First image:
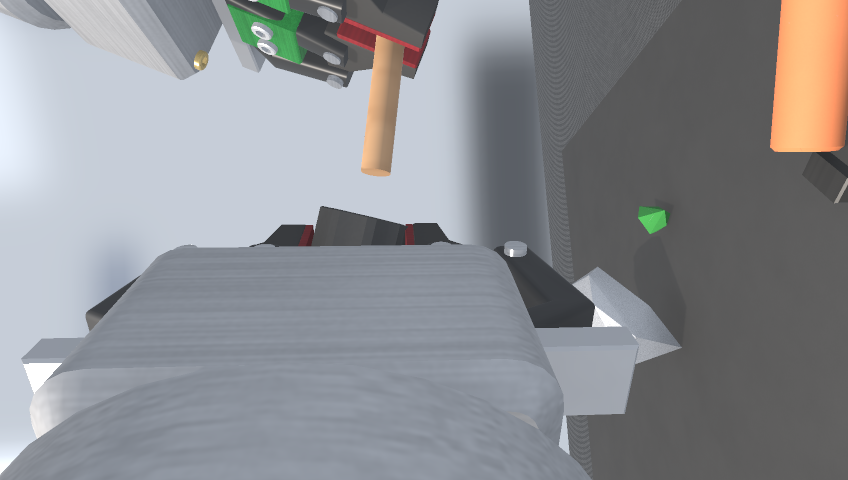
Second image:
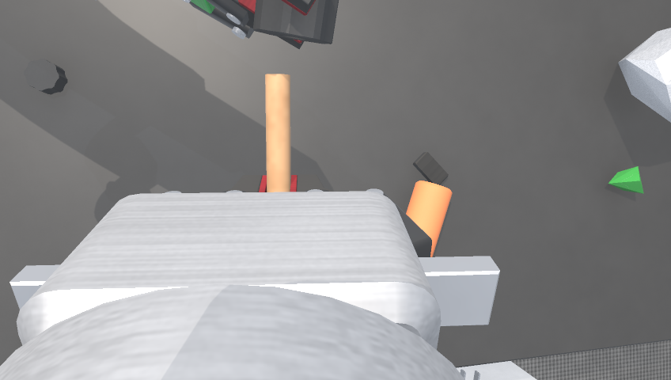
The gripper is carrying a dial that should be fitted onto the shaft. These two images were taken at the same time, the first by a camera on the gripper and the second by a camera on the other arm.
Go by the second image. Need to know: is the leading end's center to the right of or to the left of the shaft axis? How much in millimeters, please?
4.0 mm right
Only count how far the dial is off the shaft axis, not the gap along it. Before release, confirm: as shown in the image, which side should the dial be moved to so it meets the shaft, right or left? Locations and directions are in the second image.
Left
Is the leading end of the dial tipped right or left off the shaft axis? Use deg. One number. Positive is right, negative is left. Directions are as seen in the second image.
-7.8
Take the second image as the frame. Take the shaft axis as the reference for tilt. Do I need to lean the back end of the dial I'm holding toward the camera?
No.
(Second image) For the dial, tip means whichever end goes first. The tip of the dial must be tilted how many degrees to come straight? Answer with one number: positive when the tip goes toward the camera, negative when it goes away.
+7.1°
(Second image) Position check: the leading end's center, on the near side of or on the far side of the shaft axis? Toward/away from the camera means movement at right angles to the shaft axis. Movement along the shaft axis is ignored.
Near side
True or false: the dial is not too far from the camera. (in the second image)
True
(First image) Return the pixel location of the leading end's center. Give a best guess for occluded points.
x=365, y=216
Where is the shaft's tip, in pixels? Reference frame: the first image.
x=375, y=172
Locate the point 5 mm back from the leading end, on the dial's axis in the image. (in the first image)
x=360, y=237
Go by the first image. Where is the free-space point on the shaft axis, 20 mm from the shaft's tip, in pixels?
x=365, y=260
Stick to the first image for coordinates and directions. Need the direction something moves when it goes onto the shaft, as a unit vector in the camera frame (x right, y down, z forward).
[0.10, -0.99, 0.13]
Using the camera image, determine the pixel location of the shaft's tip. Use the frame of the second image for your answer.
x=277, y=75
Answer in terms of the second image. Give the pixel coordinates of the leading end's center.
x=292, y=37
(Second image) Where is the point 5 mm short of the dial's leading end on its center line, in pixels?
x=295, y=17
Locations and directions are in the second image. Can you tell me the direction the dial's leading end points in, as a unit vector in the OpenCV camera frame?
[-0.16, 0.95, 0.28]
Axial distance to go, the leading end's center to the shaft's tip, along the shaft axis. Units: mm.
9.5 mm
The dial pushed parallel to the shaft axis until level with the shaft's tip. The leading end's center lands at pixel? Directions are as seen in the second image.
x=292, y=74
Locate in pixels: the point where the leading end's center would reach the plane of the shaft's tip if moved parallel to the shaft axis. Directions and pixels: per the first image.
x=370, y=176
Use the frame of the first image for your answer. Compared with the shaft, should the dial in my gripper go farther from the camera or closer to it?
It should go closer to the camera.
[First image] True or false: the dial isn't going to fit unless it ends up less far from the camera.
True
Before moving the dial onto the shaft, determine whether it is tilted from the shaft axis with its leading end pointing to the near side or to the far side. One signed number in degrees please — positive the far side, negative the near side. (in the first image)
-8.2
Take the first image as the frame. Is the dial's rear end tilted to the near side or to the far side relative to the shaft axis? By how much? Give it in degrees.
8.2 degrees to the far side
